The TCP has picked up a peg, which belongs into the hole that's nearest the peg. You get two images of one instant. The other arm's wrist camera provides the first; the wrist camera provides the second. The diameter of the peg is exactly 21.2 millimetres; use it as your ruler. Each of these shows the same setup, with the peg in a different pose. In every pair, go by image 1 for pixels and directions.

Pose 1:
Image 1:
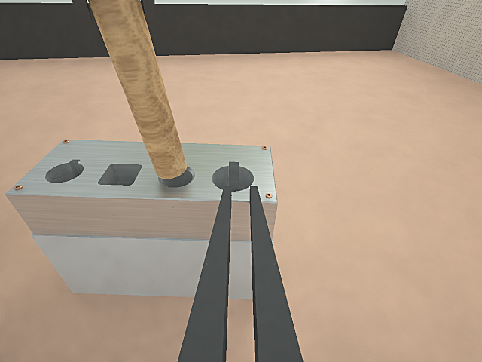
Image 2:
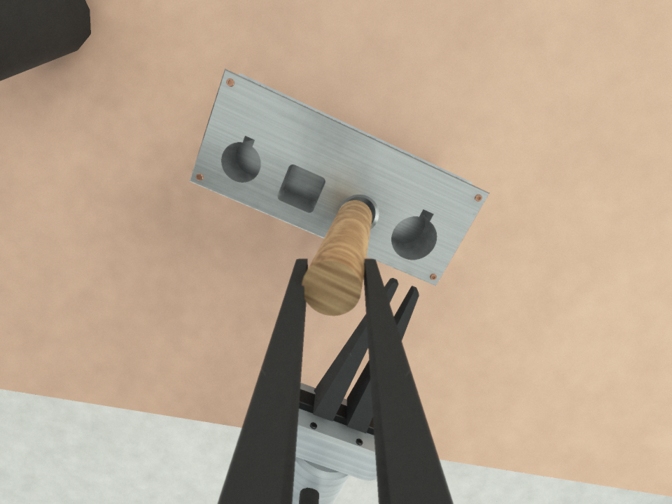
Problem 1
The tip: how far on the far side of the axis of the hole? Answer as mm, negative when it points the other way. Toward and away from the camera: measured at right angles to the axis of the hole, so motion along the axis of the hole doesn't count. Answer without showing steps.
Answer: -1

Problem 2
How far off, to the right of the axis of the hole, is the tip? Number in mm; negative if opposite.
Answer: -3
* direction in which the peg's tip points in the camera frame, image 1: [0.09, 0.74, 0.66]

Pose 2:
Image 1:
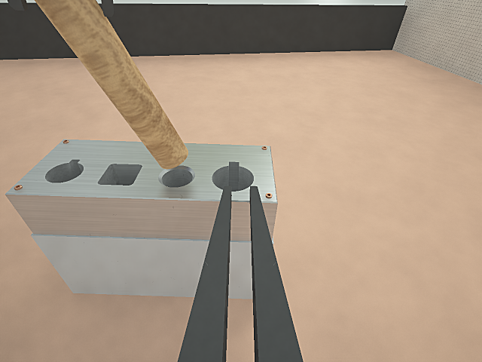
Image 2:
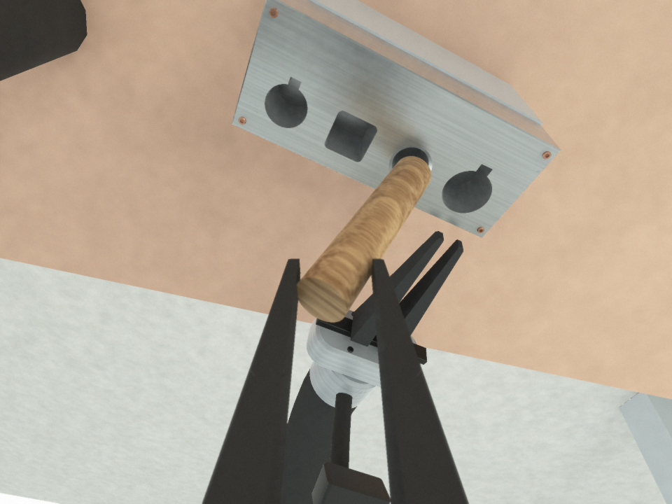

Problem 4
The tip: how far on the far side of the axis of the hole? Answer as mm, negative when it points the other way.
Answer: 2

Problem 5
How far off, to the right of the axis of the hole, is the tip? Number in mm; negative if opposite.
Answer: 0
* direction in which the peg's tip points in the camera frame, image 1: [0.31, 0.64, 0.71]
